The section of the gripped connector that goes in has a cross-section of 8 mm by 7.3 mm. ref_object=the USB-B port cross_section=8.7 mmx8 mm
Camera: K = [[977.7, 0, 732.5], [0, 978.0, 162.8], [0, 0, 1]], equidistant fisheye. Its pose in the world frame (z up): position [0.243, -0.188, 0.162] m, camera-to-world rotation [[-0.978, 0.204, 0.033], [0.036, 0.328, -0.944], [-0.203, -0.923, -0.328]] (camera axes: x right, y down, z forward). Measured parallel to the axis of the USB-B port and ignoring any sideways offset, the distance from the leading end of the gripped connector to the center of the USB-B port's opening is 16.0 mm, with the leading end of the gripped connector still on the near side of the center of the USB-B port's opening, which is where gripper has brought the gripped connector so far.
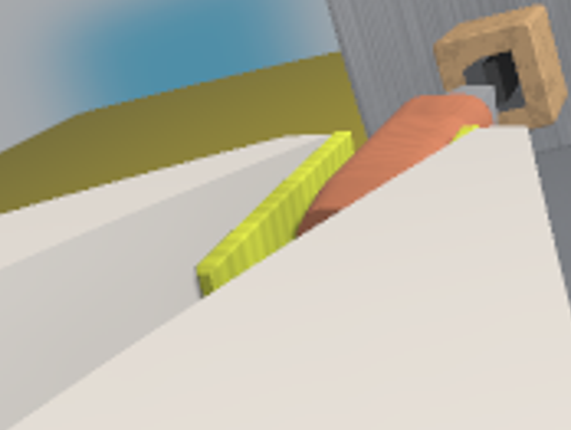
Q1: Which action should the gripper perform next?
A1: Roll the gripped connector 11° counterclockwise, as seen from its tail end. Then push it straight in.

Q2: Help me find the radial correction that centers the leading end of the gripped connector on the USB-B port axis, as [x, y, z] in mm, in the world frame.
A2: [0.1, 0.0, 0.0]

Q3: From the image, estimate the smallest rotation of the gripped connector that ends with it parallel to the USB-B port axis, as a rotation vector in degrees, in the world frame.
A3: [0, 0, 0]

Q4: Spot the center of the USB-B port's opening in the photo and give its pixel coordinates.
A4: (493, 84)

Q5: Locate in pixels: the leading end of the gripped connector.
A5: (470, 115)

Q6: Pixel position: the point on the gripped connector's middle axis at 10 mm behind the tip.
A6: (452, 138)

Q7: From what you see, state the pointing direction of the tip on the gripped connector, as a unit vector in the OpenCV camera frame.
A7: [-0.04, -0.33, 0.94]

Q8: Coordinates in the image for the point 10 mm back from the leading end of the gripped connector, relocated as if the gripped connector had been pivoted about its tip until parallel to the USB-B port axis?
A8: (452, 138)

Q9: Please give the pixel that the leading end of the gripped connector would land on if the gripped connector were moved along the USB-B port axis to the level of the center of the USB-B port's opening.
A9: (494, 84)
